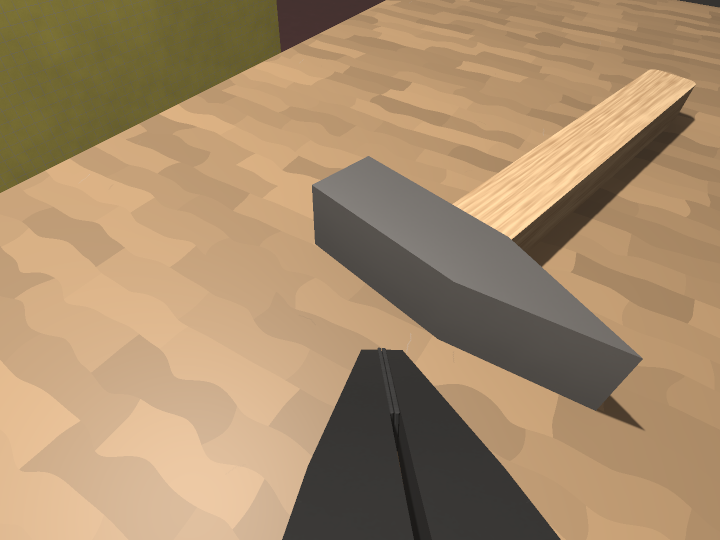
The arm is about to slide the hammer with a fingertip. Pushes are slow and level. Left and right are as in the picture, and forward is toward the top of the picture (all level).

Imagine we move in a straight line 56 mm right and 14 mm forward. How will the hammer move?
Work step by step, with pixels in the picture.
The push goes from (380, 362) to (563, 326).
In the picture, it goes mostly right.
The center of mass is at (451, 245).
The push's line passes below the center of mass.
Pushing right, below the center of mass, turns it counterclockwise.
Answer: It slides, and turns counterclockwise by about 15° (seen from above).
